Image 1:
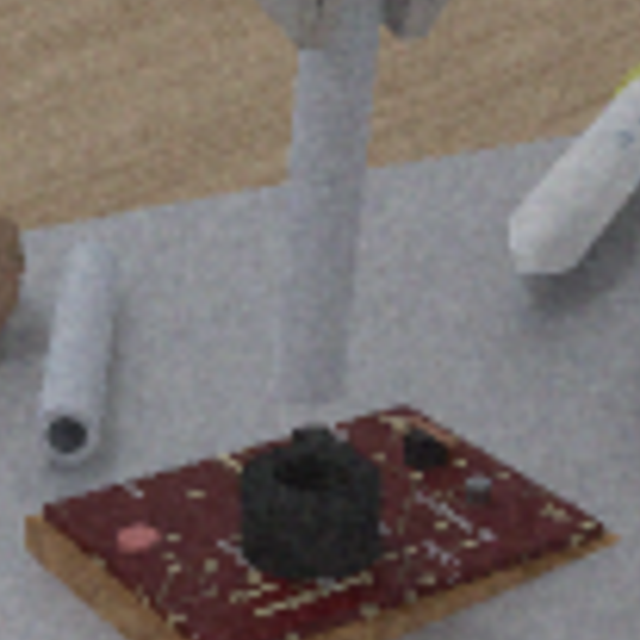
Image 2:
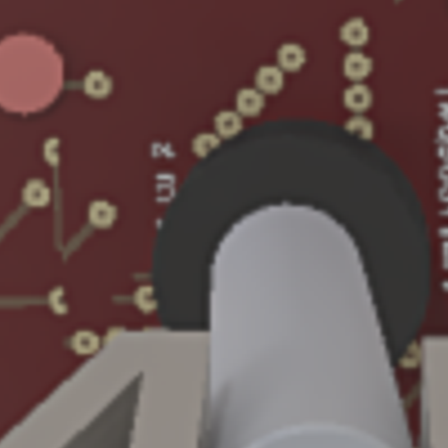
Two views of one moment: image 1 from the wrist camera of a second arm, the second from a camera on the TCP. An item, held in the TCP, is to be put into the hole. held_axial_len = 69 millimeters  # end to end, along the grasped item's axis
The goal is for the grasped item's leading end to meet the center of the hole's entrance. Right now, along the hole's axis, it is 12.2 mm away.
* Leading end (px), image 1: (307, 391)
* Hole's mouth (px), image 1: (311, 474)
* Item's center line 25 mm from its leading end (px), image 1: (322, 222)
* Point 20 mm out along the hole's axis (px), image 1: (313, 345)
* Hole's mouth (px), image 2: (290, 275)
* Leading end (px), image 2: (287, 279)
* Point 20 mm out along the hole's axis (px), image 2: (277, 325)
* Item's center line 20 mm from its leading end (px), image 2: (294, 334)
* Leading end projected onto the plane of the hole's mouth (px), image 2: (294, 251)
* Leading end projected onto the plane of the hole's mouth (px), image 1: (306, 469)
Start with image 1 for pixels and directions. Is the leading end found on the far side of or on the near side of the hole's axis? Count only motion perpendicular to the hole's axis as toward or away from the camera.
Far side
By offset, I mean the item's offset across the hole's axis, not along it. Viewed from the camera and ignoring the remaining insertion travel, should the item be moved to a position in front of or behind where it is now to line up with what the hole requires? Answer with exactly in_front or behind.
in_front
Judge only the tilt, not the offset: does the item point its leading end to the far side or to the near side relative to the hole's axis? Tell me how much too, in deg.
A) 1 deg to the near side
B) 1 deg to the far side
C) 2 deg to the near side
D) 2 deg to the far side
C
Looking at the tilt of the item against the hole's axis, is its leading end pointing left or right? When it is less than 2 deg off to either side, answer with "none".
Left
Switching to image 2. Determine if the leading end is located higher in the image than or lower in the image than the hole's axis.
Higher
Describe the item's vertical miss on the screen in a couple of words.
Too far up
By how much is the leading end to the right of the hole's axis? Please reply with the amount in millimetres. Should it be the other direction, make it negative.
0
